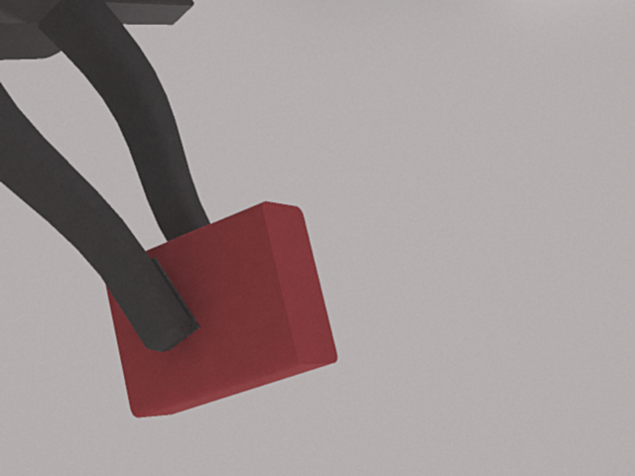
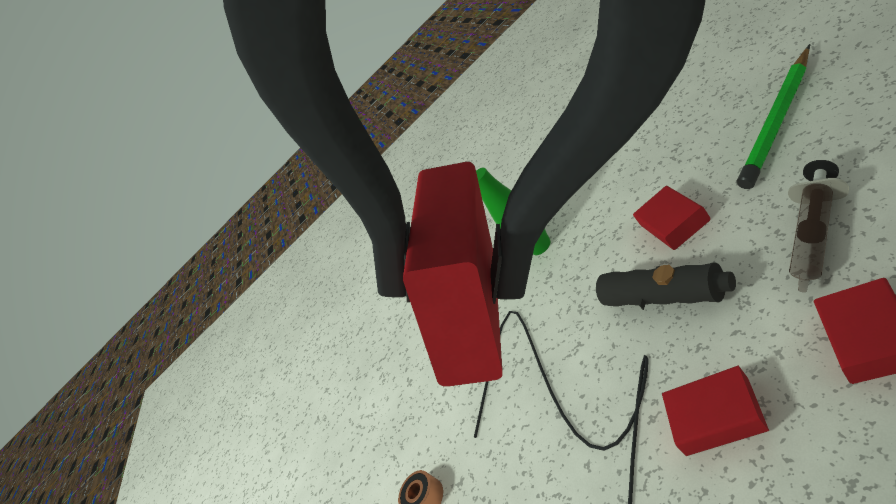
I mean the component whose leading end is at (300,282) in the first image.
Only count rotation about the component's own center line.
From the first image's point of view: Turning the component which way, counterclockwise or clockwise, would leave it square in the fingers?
Counterclockwise
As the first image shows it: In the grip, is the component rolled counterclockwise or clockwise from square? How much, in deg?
14 deg clockwise
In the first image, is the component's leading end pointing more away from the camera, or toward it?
Toward
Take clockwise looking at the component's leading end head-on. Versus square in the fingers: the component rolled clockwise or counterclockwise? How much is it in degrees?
14 deg clockwise
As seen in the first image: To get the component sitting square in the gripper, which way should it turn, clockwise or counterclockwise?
Counterclockwise
